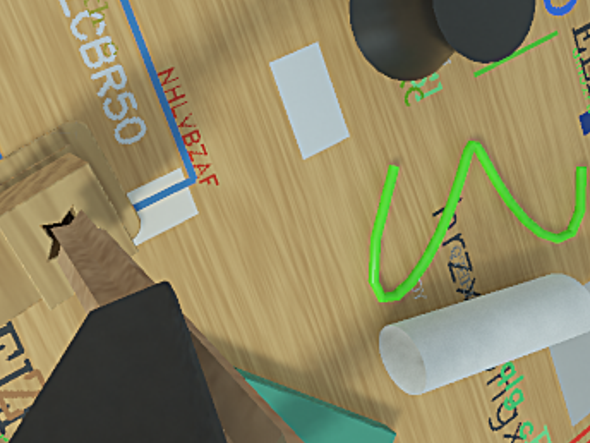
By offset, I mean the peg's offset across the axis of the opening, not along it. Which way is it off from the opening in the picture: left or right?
Right

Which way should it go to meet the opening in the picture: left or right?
Left

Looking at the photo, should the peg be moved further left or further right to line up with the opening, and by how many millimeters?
Further left, 0.8 mm

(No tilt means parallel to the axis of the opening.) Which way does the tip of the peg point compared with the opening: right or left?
Left

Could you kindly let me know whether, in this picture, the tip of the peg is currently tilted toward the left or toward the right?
The tip is tilted toward the left.

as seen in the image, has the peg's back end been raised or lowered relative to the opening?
it's been lowered.

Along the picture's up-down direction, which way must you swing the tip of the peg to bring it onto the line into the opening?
Downward

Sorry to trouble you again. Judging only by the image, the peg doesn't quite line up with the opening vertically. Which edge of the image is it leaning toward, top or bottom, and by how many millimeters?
Top, 1.3 mm

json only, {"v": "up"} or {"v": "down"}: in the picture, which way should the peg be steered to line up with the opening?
{"v": "down"}
